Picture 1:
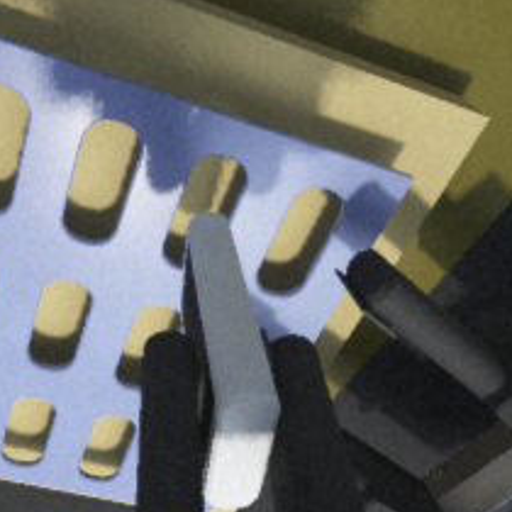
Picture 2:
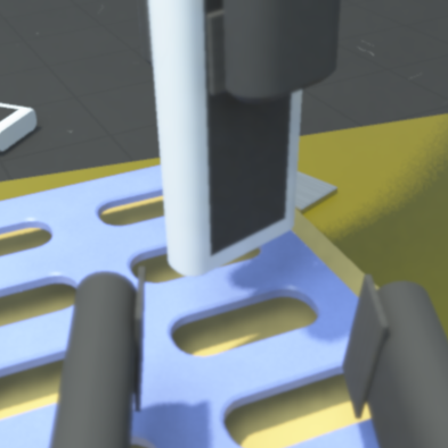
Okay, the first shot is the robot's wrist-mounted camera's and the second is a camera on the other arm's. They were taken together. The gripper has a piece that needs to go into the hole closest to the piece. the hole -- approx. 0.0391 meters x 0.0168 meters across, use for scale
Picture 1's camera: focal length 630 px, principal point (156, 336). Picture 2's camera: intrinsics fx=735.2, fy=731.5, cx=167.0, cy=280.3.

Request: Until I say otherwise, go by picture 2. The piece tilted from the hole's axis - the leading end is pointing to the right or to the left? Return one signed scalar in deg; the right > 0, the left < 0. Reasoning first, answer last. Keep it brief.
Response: Leading end at (232, 243)
30 mm back along its center line: (232, 128)
If it were straight, that would be at (232, 125)
The difference has a component of 0.3 px to the left
At about 4.79 px/mm, that's 0.3 / 4.79 = 0.1 mm
Its back end leans asin(0.1 / 30) = 0° that way
=> 0
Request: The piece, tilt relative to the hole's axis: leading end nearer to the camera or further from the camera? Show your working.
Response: If it were straight, the piece would be seen about 56° from end-on
It's seen about 53° from end-on
Its back end leans 56 - 53 = 3° nearer to the camera, so its leading end points further from the camera
=> Further
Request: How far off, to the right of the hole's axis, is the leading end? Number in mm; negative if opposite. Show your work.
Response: Leading end at (232, 243), hole at (245, 318)
Gap along the axis ≈ 23.6 mm
Pushed straight in, it lands at (232, 320)
Its miss has a component of 12.2 px to the left
Scale that way ≈ 3.96 px/mm
Offset = 12.2 / 3.96 = 3.1 mm
=> -3.1
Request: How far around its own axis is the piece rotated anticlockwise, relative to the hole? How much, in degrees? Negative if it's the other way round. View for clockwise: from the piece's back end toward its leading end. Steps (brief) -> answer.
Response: Across its leading end, its midline runs from (178, 271) to (282, 218)
Matched to the hole, that would run from (169, 261) to (293, 226)
So it's rolled about 15° anticlockwise
=> +15
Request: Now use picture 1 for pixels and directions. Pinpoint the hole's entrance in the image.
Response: (203, 217)
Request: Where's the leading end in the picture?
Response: (203, 265)
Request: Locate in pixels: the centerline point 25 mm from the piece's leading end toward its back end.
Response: (214, 320)
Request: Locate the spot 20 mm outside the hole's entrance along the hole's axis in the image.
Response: (208, 250)
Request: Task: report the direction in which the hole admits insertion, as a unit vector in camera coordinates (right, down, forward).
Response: [-0.02, -0.61, 0.79]
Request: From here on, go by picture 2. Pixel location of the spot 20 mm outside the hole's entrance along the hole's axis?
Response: (245, 254)
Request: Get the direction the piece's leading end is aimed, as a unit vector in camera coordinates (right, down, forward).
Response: [0.06, 0.77, 0.63]
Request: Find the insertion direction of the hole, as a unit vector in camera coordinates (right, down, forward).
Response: [0.05, 0.80, 0.60]
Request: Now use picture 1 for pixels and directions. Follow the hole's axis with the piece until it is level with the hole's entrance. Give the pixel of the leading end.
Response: (197, 225)
